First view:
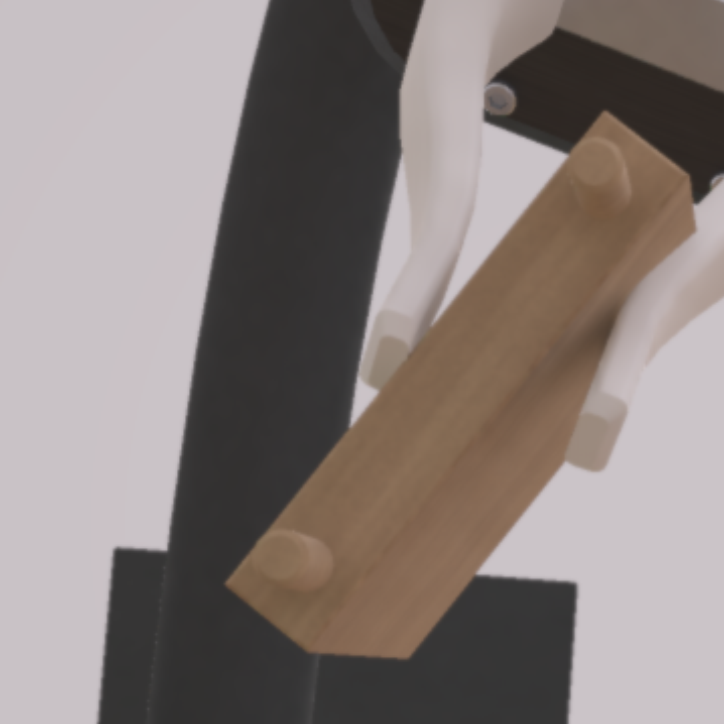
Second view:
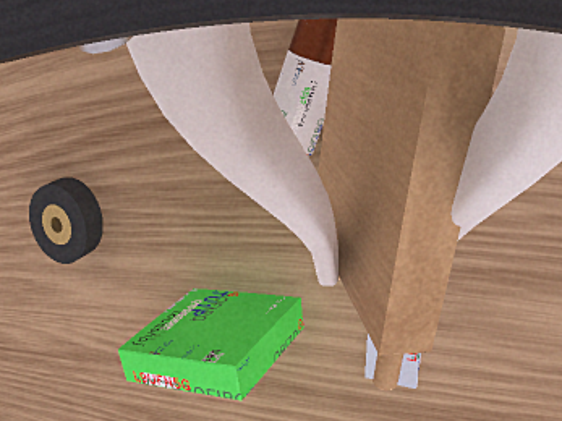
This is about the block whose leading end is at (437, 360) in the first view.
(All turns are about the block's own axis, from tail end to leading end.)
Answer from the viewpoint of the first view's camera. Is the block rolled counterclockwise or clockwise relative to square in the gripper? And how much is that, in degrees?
18° clockwise
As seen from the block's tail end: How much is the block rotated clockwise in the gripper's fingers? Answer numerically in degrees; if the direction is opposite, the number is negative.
-18
